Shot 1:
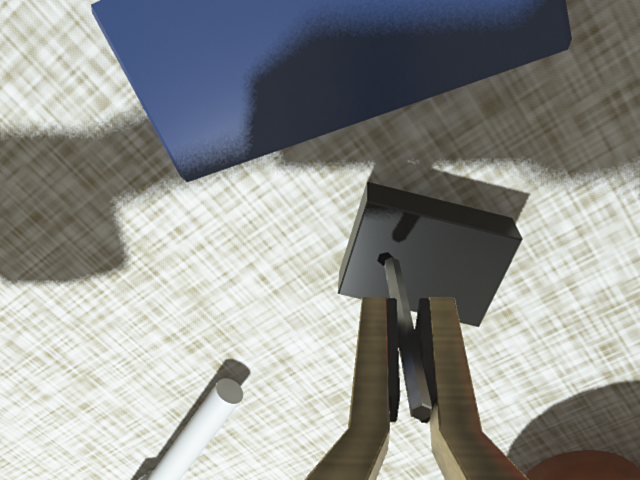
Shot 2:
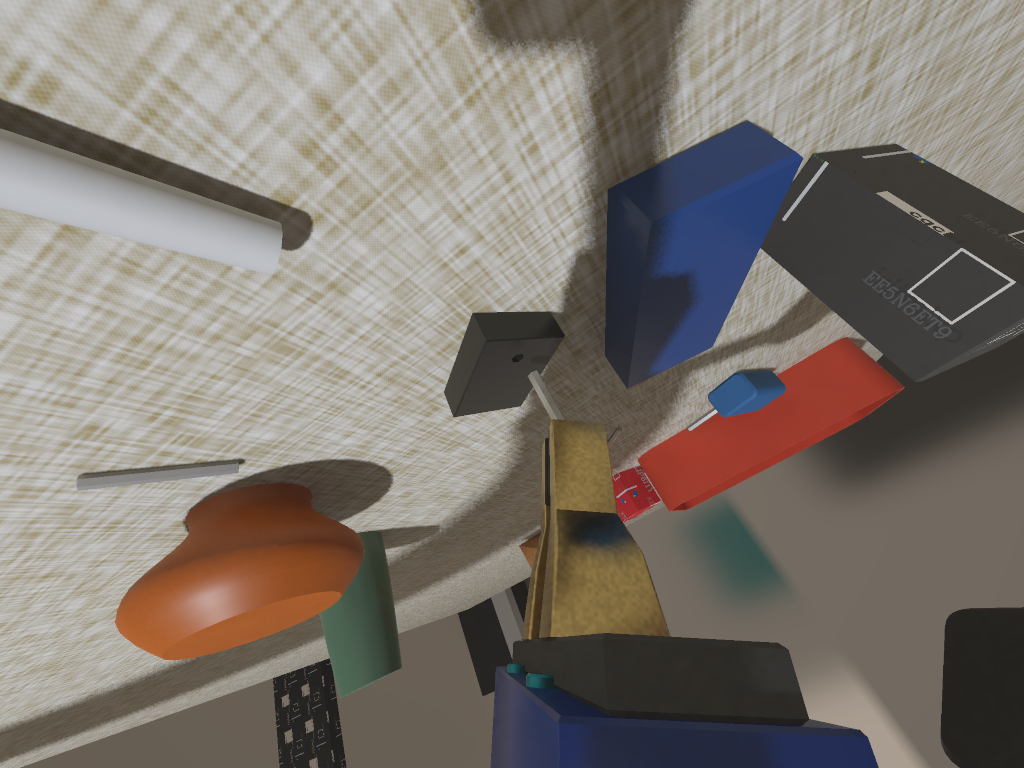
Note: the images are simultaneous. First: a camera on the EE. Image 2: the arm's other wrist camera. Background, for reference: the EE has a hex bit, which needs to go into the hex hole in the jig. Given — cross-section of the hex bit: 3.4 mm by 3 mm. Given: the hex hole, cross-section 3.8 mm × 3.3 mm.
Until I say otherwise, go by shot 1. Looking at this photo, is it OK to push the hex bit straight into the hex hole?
Not yet. Swing the hex bit's back end 3 degrees left, pivoting on its tip. Turn it 16 degrees clockwise, as seen from its back end. Move the hex bit 1 mm left and 2 mm farther from the camera. Then push it straight in.
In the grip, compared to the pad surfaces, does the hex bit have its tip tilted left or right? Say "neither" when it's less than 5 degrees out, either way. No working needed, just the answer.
neither
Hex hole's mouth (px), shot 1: [385, 259]
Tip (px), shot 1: [391, 263]
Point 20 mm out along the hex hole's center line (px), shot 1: [388, 314]
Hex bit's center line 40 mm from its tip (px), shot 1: [419, 401]
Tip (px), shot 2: [532, 373]
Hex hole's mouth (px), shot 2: [517, 358]
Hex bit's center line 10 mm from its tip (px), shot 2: [549, 403]
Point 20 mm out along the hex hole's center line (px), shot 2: [549, 417]
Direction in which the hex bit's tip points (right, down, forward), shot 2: [-0.42, -0.80, 0.43]
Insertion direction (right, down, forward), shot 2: [-0.39, -0.78, 0.49]
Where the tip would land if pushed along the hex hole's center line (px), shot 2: [524, 358]
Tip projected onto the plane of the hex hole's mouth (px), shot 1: [390, 250]
